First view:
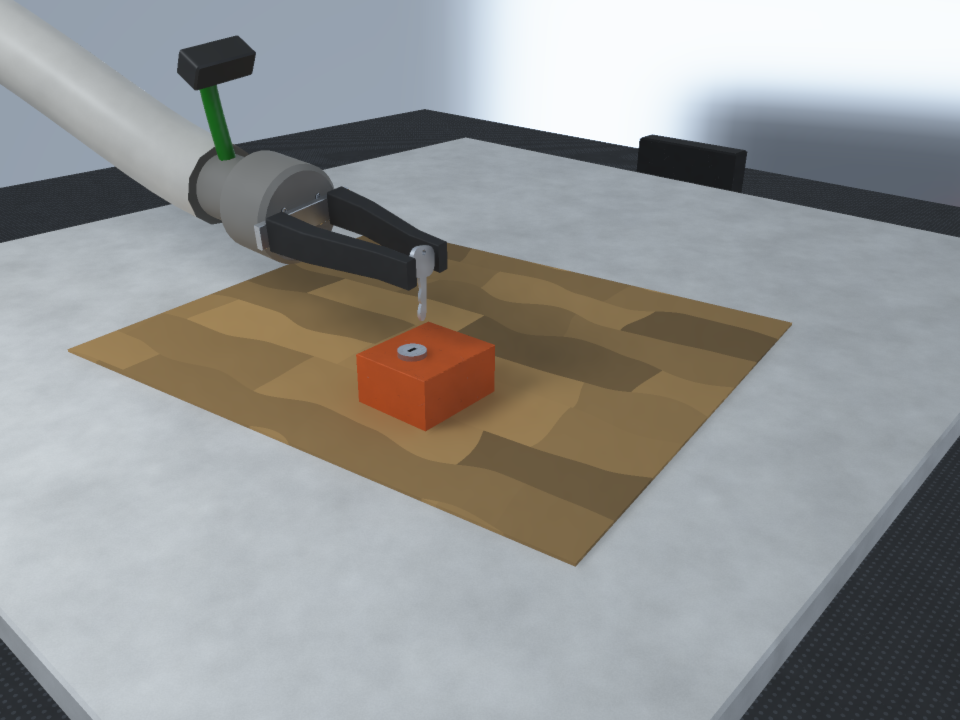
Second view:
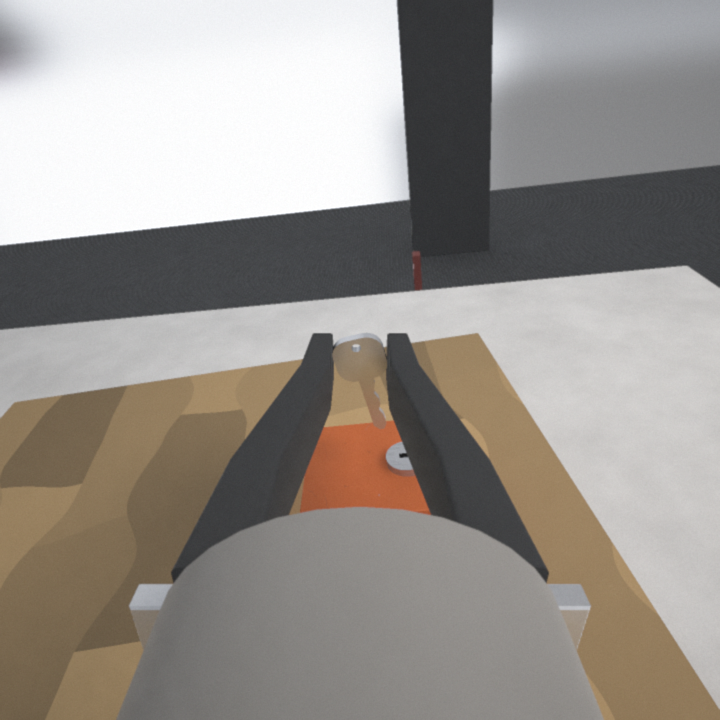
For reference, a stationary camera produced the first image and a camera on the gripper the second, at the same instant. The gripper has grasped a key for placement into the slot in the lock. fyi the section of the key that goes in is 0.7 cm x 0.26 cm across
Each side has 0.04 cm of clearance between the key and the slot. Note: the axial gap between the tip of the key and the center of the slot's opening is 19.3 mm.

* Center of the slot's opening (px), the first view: [412, 349]
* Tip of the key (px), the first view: [421, 320]
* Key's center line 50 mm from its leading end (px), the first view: [422, 251]
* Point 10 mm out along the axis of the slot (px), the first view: [411, 337]
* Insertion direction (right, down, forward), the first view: [-0.01, 0.90, 0.44]
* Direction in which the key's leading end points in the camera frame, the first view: [-0.03, 0.96, 0.29]
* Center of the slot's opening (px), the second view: [406, 455]
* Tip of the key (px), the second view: [382, 427]
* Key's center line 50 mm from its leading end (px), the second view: [355, 344]
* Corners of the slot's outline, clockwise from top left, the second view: [398, 453], [414, 452], [414, 456], [399, 458]
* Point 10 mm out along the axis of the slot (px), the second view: [405, 439]
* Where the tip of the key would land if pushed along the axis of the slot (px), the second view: [385, 457]
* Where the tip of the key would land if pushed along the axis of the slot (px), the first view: [422, 345]
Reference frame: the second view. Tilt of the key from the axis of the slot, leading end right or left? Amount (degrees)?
Right, 7.9°
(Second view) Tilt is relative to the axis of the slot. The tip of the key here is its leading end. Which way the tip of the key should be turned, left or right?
It should be turned to the left.
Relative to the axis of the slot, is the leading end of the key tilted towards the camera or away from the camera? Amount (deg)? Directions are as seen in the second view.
Away, 5.0°
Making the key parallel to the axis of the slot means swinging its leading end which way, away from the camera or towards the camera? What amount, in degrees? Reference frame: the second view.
Towards, 5.0°
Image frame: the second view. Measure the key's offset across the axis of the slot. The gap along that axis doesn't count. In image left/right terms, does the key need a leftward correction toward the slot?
No
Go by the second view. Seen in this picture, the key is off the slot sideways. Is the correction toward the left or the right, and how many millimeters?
Toward the right, 10.5 mm
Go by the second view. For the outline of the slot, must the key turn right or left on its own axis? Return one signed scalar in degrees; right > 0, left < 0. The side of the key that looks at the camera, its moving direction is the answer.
-0.1
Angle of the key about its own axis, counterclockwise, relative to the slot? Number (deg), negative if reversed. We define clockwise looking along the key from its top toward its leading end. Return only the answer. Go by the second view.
+0.1
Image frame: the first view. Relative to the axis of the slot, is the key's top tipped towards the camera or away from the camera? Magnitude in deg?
Away, 9.1°
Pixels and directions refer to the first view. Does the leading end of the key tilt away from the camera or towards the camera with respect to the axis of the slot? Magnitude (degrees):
Towards, 9.1°
